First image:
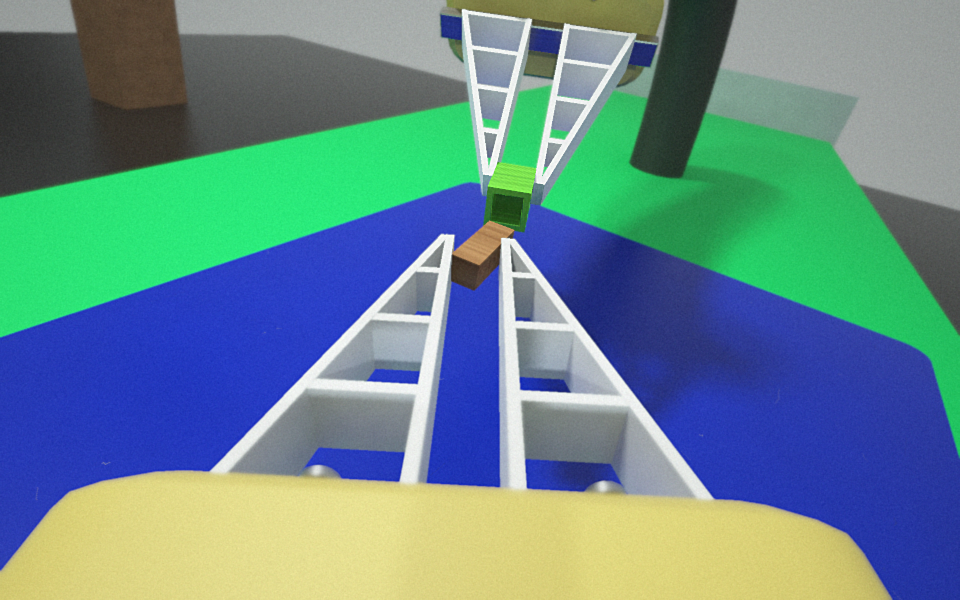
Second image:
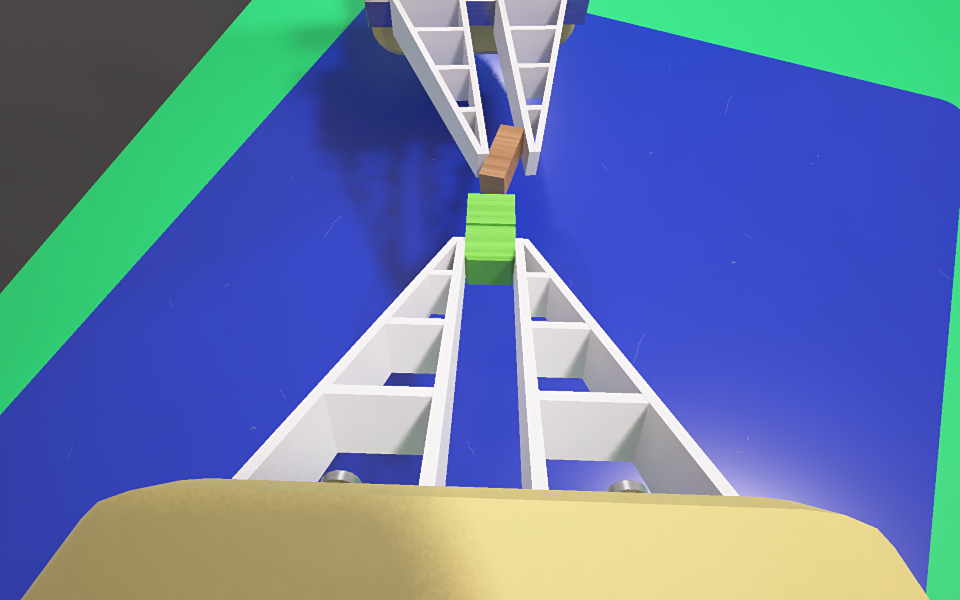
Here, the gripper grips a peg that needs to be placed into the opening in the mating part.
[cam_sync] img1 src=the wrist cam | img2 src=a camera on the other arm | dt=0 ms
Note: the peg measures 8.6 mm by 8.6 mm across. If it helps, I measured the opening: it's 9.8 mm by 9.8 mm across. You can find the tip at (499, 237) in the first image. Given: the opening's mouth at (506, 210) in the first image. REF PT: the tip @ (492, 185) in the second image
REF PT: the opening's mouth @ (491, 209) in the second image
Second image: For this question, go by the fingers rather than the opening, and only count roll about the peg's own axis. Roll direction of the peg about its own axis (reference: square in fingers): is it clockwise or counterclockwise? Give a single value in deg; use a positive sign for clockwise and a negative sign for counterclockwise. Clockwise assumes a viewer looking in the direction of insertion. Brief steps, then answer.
Across its tip, its midline runs from (479, 183) to (504, 187)
Square in the fingers, that would run from (479, 182) to (504, 189)
So it's rolled about 7° clockwise
So: +7

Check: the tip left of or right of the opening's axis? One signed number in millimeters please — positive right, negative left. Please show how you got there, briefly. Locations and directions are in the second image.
Tip at (492, 185), opening at (491, 209)
Gap along the axis ≈ 13.5 mm
Pushed straight in, it lands at (491, 216)
Its miss has a component of 0.2 px right
Scale that way ≈ 3.18 px/mm
Offset = 0.2 / 3.18 = 0.1 mm
So: +0.1

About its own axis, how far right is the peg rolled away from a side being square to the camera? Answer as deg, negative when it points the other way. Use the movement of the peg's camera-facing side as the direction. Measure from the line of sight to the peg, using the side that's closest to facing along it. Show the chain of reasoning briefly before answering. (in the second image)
Across its tip, its midline runs from (479, 183) to (504, 187)
Square to the camera, that would run from (480, 180) to (503, 190)
So it's rolled about 19° left
So: -19

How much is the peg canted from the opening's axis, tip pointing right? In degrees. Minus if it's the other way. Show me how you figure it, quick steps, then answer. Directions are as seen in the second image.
Tip at (492, 185)
20 mm back along its center line: (508, 145)
If it were straight, that would be at (493, 144)
The difference has a component of 15.7 px right
At about 2.85 px/mm, that's 15.7 / 2.85 = 5.5 mm
Its back end leans asin(5.5 / 20) = 16° that way, so its tip points left
So: -16

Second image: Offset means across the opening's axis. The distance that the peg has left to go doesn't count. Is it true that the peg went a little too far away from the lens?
Yes

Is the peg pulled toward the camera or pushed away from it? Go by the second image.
pushed

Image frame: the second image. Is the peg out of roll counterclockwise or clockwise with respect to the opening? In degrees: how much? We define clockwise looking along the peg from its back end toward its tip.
Clockwise, 4°

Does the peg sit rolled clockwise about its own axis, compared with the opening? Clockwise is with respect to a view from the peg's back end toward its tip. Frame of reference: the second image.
Yes
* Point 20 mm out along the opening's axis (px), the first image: (498, 238)
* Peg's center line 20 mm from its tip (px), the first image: (470, 265)
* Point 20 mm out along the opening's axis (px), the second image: (492, 164)
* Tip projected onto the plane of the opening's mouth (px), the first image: (505, 218)

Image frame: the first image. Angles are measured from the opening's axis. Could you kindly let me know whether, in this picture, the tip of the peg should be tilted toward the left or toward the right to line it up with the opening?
The tip should be tilted toward the left.

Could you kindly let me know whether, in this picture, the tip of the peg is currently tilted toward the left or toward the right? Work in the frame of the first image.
The tip is tilted toward the right.
